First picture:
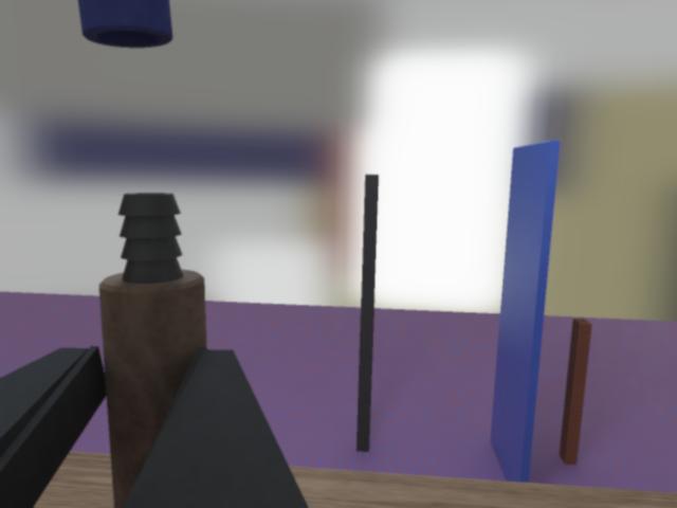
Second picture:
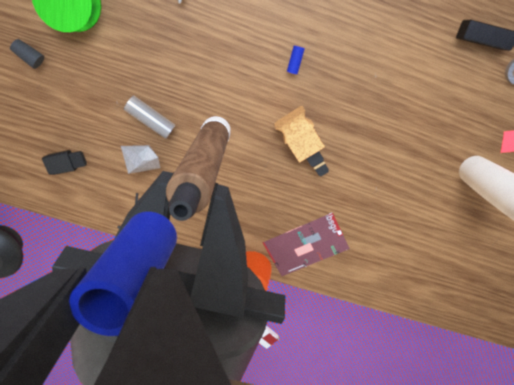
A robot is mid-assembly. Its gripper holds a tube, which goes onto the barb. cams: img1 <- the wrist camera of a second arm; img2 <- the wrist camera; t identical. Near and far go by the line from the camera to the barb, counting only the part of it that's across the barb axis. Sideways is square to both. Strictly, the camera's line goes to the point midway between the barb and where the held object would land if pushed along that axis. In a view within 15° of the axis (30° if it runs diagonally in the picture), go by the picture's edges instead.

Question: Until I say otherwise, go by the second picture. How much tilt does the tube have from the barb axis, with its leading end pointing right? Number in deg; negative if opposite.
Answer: 3
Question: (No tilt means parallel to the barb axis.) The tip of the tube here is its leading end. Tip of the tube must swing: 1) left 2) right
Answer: 1
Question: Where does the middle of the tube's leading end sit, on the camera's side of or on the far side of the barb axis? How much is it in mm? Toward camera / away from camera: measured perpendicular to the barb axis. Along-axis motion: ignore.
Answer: 3 mm to the camera's side
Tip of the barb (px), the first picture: [149, 193]
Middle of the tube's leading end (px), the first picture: [129, 38]
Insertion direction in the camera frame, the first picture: [-0.01, 0.99, 0.16]
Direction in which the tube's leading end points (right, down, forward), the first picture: [0.05, 0.98, 0.18]
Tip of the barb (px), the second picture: [180, 210]
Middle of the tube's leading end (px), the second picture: [152, 234]
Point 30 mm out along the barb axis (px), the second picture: [154, 269]
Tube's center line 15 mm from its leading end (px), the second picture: [128, 270]
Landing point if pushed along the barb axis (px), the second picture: [172, 196]
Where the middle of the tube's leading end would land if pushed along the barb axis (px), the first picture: [137, 192]
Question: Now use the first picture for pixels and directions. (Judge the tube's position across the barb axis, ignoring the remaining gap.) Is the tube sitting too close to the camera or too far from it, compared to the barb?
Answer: Too far
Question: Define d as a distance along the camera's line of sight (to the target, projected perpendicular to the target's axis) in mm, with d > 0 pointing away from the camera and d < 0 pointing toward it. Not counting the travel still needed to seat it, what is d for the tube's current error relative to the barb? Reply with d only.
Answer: 5
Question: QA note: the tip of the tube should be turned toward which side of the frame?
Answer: Left
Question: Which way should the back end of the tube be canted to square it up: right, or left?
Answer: It should be canted right.
